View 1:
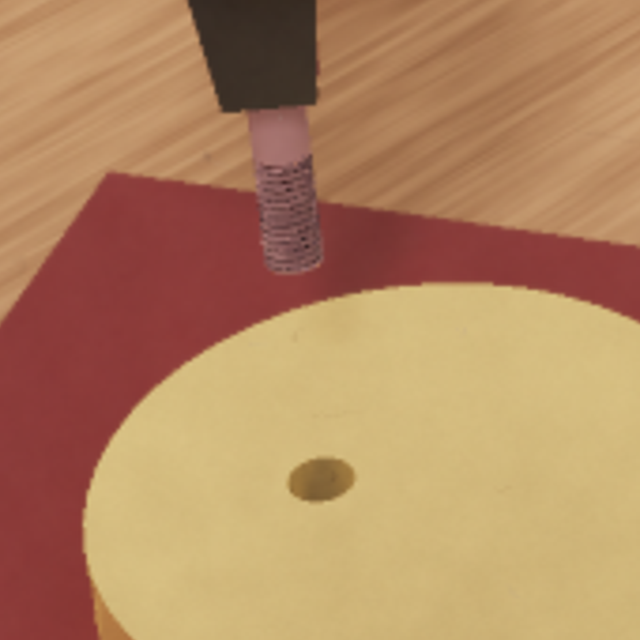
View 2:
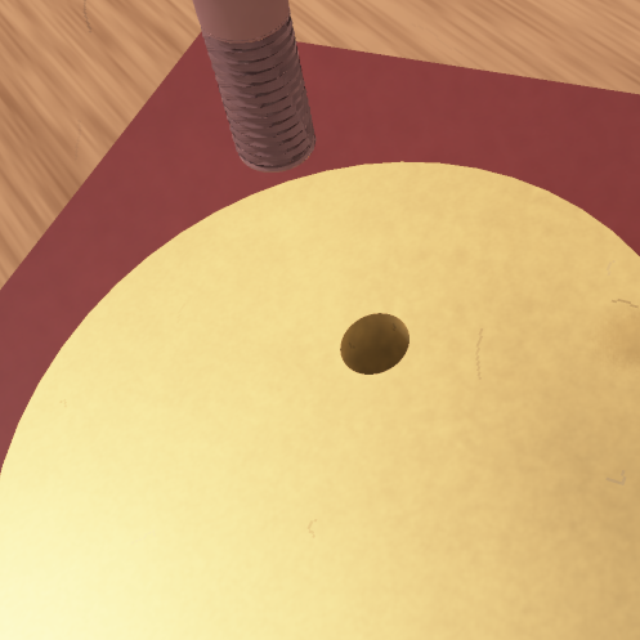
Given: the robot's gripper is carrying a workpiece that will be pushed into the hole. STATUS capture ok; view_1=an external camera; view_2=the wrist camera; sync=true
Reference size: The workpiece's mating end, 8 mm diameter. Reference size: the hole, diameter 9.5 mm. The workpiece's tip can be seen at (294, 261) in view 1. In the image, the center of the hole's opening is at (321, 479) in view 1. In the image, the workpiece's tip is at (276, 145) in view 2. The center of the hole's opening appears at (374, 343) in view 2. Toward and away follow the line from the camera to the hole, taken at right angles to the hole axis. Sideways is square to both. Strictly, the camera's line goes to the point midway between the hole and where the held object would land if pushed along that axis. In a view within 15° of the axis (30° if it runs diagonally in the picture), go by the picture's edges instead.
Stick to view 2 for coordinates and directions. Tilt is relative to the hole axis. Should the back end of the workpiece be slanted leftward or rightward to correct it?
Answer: It should be slanted leftward.
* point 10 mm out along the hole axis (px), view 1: (314, 424)
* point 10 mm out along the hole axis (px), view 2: (354, 302)
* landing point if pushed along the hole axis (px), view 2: (374, 342)

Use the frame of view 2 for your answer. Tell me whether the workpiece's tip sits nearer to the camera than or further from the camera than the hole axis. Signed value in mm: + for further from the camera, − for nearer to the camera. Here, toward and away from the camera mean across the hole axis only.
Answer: 0.1
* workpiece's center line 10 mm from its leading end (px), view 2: (258, 69)
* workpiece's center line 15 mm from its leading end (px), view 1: (282, 161)
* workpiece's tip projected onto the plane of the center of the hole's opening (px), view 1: (320, 479)
